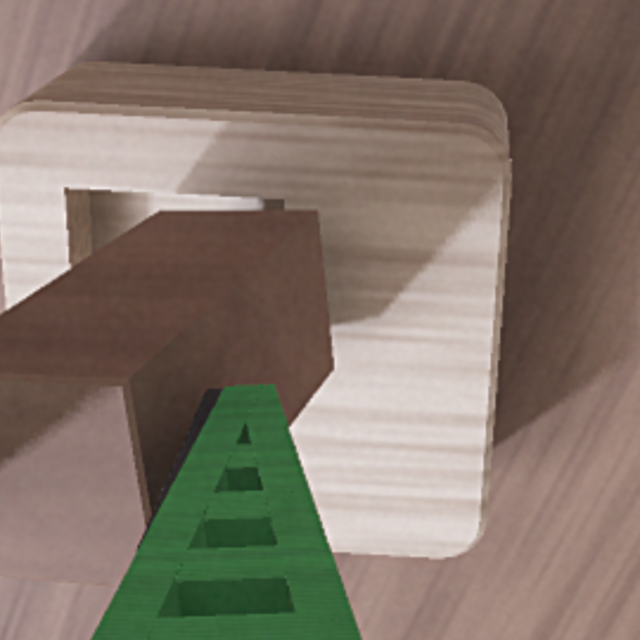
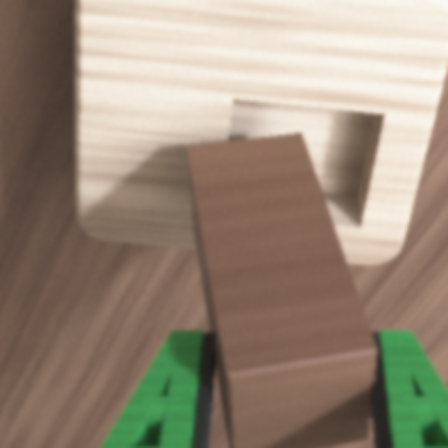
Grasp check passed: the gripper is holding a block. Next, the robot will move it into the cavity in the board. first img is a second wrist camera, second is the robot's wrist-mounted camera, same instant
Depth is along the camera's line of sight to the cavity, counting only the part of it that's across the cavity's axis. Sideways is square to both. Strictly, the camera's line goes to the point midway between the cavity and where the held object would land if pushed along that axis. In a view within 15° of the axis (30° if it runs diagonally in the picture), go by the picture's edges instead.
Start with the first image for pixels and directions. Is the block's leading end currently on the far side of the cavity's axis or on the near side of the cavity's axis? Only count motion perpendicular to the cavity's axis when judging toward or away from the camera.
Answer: near side

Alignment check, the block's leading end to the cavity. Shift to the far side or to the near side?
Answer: far side

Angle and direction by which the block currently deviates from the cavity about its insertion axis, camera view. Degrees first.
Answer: 7° counterclockwise

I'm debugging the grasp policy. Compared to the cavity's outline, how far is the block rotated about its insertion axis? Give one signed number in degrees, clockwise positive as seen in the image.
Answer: -7°

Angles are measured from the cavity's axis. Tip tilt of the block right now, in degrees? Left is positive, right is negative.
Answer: -11°
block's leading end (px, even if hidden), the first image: [249, 288]
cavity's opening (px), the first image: [177, 295]
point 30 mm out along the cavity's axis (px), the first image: [99, 426]
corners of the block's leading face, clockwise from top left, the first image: [165, 212], [315, 212], [332, 363], [187, 358]
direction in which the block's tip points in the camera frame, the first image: [0.24, -0.34, 0.91]
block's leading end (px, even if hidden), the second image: [246, 181]
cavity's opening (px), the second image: [300, 166]
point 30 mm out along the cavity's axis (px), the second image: [301, 305]
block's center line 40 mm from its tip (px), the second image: [297, 389]
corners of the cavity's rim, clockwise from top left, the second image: [232, 98], [385, 113], [361, 228], [220, 215]
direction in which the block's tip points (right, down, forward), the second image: [-0.20, -0.55, 0.81]
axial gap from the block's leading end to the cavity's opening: 2 mm
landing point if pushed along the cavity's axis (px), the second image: [246, 172]
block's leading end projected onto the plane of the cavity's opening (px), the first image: [252, 280]

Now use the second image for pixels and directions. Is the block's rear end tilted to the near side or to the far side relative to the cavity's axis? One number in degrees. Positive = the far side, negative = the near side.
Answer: +2

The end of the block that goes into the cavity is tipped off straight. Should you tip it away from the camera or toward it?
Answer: away
